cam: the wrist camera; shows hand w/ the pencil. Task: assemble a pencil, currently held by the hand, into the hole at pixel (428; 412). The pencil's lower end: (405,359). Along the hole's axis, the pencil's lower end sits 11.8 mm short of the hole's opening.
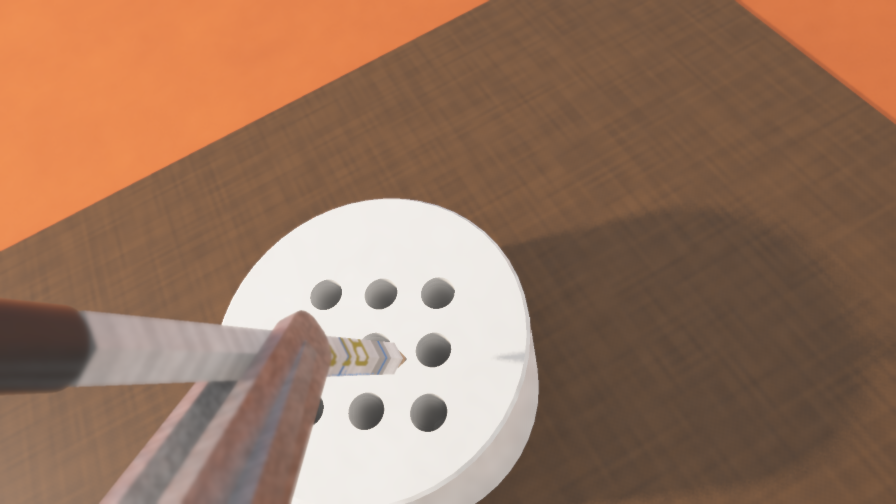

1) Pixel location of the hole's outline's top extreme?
(428,393)
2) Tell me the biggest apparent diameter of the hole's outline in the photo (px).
39
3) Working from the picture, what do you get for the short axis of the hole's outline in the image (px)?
36
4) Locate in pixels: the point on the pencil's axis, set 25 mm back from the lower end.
(368,357)
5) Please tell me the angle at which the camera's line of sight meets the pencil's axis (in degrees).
20
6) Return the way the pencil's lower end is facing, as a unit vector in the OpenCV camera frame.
[0.28, 0.18, 0.94]
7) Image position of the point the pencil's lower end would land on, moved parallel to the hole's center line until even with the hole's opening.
(414,371)
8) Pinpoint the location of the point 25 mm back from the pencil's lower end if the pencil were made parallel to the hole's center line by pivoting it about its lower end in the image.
(380,326)
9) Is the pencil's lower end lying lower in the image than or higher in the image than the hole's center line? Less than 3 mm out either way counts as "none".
Higher
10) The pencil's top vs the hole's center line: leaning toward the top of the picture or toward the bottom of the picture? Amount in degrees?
17 degrees down
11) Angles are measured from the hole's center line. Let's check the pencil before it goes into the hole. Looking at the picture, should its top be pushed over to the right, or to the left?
Right
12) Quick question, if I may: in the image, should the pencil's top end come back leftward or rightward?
It should come back 6° rightward.
